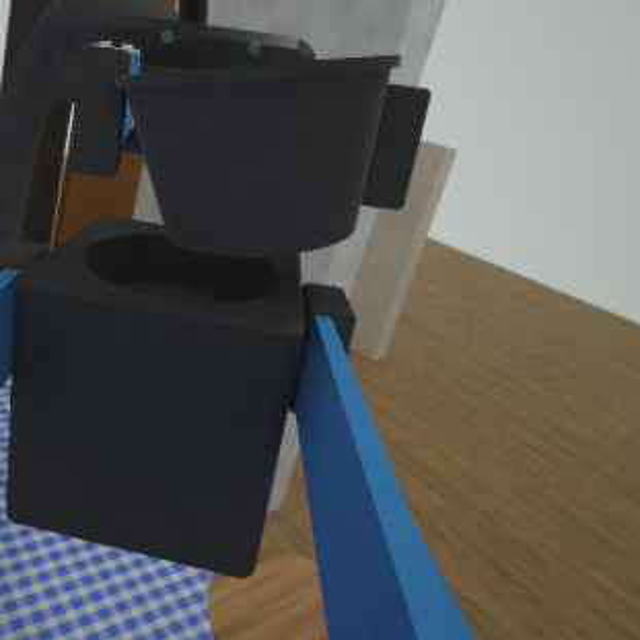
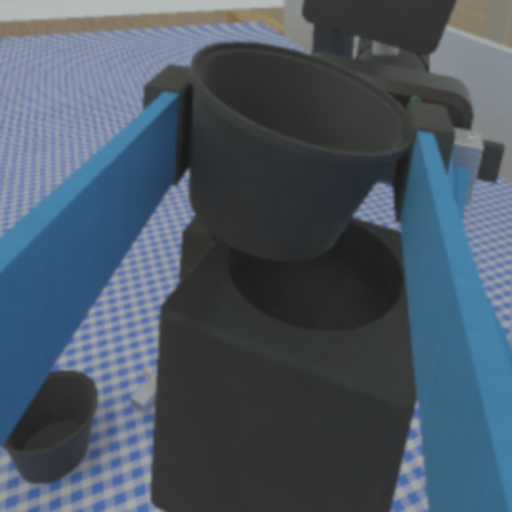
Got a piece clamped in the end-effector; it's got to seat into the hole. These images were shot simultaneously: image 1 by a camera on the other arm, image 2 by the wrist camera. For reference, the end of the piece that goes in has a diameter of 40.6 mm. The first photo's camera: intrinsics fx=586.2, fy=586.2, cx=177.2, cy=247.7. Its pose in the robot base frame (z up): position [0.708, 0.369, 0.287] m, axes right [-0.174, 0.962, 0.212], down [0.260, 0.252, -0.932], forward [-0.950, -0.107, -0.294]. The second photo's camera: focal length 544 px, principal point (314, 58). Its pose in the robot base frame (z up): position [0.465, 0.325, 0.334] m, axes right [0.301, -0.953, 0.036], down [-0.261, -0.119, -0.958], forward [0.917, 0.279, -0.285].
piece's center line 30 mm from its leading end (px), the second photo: (301, 103)
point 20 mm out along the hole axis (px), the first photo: (194, 178)
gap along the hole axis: 11.6 mm
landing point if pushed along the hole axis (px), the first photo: (250, 276)
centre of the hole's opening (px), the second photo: (315, 262)
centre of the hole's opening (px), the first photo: (182, 263)

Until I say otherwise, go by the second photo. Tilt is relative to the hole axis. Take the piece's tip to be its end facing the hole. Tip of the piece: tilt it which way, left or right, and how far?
11.2° to the right

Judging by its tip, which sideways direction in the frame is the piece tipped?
Left
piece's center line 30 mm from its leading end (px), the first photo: (253, 85)
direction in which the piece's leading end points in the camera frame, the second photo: [-0.32, 0.90, 0.31]
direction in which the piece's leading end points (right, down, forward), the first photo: [0.08, 0.95, 0.30]
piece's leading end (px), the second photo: (265, 204)
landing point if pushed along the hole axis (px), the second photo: (261, 242)
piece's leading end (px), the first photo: (258, 227)

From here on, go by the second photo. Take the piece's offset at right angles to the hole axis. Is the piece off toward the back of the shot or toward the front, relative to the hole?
Toward the back

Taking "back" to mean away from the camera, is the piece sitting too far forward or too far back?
too far back
